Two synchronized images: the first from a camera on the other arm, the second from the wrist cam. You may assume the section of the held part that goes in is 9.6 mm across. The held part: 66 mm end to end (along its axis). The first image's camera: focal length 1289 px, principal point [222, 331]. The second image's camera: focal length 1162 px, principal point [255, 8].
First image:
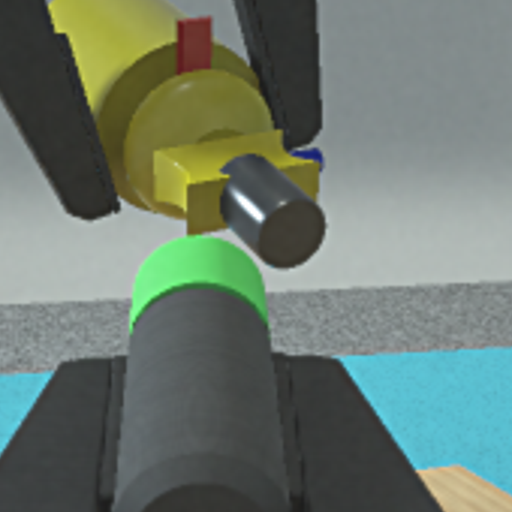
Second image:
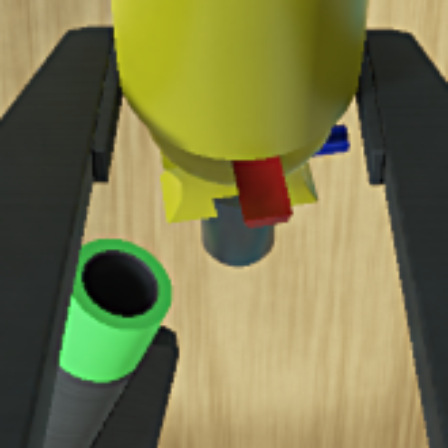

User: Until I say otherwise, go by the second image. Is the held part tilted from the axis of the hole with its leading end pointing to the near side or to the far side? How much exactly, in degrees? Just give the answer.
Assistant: Far side, 17 degrees
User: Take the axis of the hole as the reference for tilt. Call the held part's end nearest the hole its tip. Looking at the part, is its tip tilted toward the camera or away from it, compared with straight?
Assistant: away
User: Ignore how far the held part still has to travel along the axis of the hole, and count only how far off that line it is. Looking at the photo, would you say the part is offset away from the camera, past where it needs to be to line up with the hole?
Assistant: Yes
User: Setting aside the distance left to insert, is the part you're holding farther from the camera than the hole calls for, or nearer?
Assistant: Farther
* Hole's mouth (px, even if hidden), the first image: [199, 296]
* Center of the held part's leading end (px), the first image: [292, 235]
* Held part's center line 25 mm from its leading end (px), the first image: [208, 154]
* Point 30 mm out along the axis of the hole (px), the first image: [198, 196]
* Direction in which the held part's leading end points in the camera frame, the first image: [0.41, 0.49, -0.77]
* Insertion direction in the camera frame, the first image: [0.02, 0.46, -0.89]
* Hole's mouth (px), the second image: [120, 282]
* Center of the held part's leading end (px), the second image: [238, 235]
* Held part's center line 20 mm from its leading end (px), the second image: [239, 141]
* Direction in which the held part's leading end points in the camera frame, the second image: [-0.01, 0.69, 0.73]
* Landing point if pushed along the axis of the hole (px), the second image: [200, 298]
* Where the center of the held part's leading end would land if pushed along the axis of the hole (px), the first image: [300, 283]
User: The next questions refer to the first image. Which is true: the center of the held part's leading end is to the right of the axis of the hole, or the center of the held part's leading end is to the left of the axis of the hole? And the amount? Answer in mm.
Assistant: Right, 11.3 mm
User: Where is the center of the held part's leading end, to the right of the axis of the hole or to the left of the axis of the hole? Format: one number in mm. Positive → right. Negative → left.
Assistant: 11.3
